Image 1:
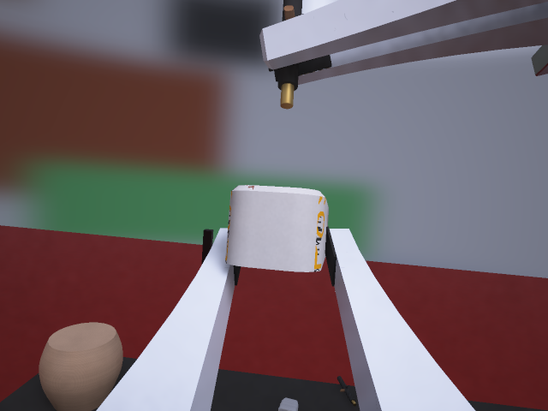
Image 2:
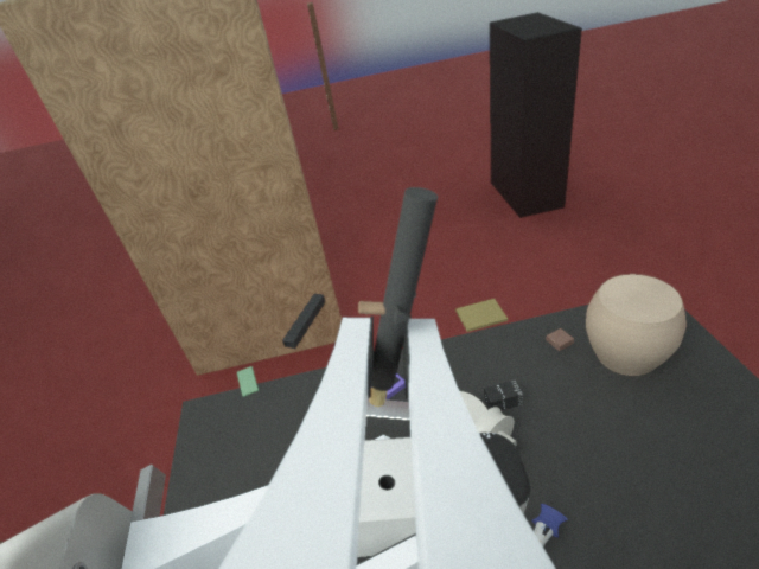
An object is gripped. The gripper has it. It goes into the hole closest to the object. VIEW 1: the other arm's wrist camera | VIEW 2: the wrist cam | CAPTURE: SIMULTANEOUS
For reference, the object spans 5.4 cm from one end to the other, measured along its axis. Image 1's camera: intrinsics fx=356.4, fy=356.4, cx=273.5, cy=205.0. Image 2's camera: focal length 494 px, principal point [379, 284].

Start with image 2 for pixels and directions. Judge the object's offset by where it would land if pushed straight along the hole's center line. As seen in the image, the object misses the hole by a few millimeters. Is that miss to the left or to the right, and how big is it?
To the left, 2.8 mm

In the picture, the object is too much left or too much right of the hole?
Too much left

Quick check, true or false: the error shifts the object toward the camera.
False

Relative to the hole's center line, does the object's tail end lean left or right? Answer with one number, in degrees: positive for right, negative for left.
+8

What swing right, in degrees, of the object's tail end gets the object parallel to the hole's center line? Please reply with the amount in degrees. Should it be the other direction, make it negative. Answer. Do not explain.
-8

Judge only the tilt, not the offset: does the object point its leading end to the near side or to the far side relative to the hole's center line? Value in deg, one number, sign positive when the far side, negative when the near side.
-3

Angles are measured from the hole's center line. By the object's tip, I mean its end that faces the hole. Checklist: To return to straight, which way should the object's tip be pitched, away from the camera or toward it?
The tip should be pitched 3° away from the camera.
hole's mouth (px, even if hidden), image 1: [296, 196]
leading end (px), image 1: [286, 106]
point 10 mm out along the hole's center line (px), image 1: [298, 163]
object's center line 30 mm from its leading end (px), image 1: [291, 19]
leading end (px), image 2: [377, 401]
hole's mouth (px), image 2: [386, 482]
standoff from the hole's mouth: 26.9 mm
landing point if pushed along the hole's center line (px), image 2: [376, 467]
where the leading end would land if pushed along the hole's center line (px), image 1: [280, 194]

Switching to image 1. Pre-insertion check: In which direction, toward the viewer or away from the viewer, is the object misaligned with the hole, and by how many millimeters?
Toward the viewer, 1.7 mm
